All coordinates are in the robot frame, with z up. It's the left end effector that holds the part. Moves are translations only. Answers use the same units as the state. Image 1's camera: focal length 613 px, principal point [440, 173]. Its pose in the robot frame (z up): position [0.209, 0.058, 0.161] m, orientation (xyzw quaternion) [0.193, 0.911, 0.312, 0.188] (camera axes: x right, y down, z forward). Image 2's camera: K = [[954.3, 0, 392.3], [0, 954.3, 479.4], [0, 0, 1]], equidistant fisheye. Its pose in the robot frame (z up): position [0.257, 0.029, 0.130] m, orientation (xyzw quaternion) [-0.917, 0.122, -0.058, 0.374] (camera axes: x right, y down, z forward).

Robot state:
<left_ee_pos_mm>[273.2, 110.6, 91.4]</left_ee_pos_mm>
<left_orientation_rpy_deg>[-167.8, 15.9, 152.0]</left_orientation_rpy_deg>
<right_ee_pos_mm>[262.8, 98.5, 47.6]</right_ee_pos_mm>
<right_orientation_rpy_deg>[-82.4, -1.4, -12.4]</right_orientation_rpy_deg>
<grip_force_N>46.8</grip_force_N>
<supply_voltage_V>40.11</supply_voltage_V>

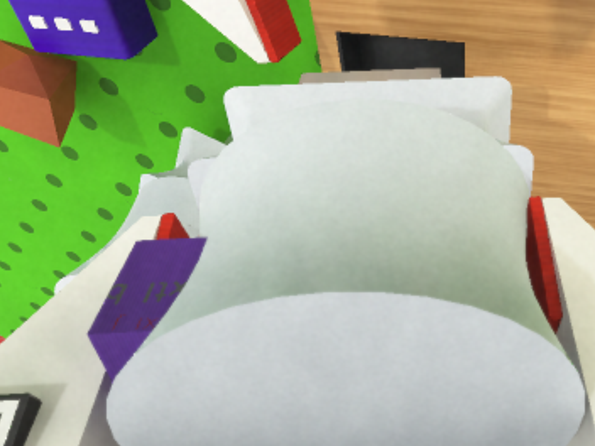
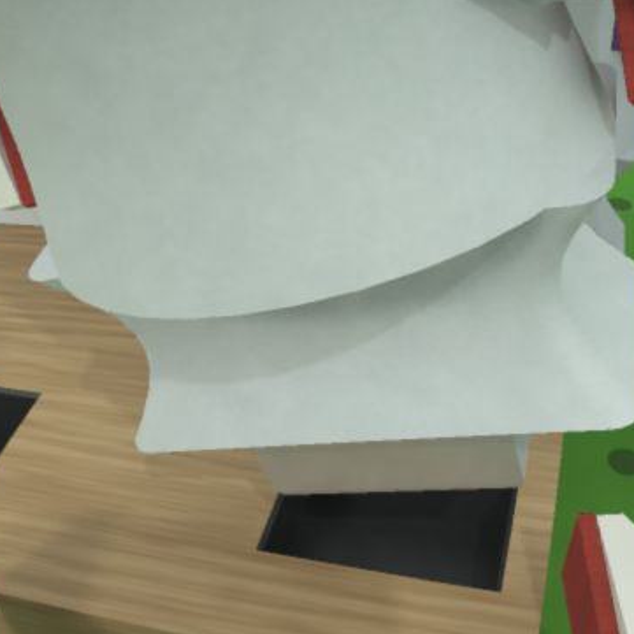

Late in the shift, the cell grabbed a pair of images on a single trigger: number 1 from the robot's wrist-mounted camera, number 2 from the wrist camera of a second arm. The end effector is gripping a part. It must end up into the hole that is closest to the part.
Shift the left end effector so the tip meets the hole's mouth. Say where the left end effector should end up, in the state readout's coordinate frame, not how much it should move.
[271.4, 111.9, 76.5]
